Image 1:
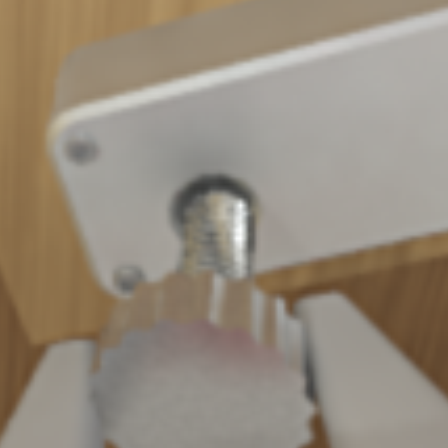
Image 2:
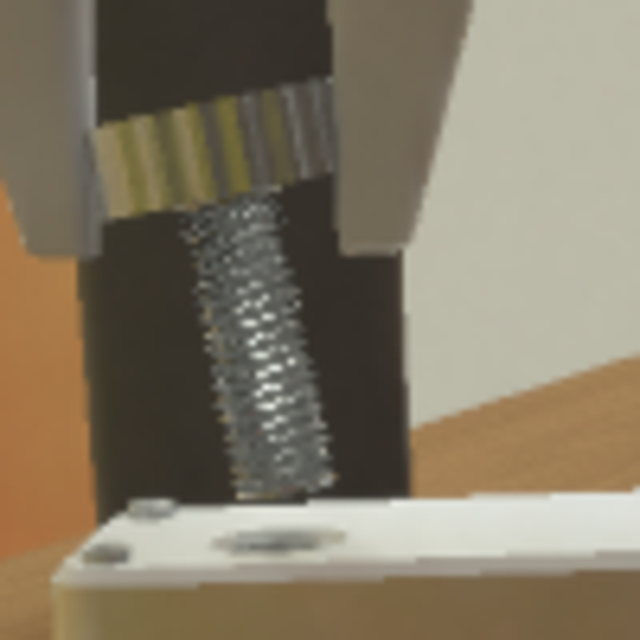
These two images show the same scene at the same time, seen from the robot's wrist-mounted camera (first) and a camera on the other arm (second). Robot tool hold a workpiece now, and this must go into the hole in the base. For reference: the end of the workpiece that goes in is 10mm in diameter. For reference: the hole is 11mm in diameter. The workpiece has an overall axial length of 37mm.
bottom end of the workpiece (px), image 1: x=220, y=221
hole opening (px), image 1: x=214, y=213
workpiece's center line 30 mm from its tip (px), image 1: x=203, y=366
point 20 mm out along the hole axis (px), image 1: x=226, y=295
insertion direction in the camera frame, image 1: [0.06, -0.42, 0.91]
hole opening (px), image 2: x=278, y=540
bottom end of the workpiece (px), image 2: x=286, y=489
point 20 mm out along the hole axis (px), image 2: x=265, y=329
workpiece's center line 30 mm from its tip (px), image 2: x=222, y=175
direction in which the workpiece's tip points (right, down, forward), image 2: [0.21, 0.96, 0.18]
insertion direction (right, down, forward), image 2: [0.07, 0.97, 0.22]
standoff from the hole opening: 5 mm
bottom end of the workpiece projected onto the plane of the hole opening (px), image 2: x=289, y=537
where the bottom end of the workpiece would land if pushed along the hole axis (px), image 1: x=217, y=204

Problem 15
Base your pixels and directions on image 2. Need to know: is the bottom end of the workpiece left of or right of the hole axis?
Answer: right

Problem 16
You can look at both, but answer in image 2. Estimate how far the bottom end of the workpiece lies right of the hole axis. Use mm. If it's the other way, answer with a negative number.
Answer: 1

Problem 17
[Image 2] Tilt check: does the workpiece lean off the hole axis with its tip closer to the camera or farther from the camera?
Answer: closer

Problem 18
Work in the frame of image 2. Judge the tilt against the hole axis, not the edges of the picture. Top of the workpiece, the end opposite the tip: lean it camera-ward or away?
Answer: Camera-ward

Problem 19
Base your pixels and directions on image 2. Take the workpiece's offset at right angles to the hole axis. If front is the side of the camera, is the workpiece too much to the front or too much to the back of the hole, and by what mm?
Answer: Too much to the back, 1 mm.

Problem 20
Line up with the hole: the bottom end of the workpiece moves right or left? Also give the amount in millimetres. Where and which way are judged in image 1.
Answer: left, 1 mm
